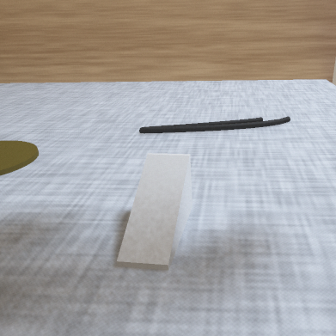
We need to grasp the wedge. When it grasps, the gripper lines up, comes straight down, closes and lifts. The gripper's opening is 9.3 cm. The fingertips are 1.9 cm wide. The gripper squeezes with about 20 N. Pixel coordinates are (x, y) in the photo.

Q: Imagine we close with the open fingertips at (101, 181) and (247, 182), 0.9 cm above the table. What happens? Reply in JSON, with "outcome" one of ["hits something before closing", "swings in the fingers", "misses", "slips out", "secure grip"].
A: {"outcome": "misses"}
